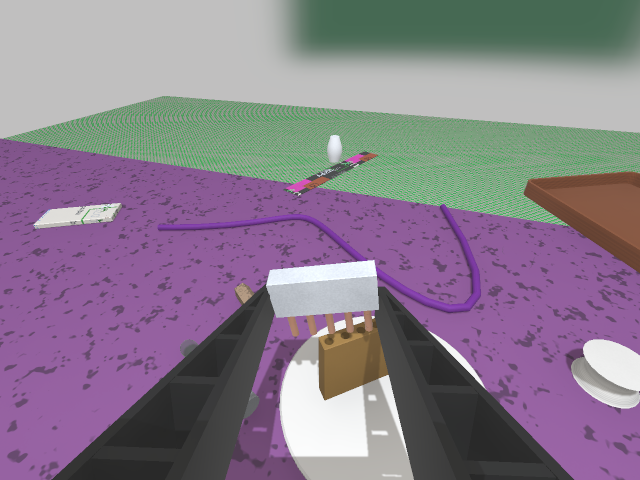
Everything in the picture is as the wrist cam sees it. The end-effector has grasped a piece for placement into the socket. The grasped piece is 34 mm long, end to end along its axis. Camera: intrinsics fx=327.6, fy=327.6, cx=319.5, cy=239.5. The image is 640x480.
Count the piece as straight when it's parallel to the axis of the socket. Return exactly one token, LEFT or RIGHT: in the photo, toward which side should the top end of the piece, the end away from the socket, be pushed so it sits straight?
RIGHT

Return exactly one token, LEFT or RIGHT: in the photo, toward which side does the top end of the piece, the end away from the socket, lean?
LEFT

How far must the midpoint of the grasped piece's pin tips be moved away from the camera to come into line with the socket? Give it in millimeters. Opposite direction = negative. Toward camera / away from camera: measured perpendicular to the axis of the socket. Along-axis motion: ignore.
7

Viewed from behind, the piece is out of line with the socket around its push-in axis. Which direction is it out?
Clockwise

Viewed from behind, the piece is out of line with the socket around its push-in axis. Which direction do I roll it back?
Counterclockwise
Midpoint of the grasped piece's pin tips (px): x=331, y=331
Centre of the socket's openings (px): x=360, y=329
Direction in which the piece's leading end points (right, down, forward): [0.15, 0.81, 0.56]
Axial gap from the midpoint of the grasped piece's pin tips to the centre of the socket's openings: 6 mm
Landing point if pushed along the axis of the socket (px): x=331, y=340
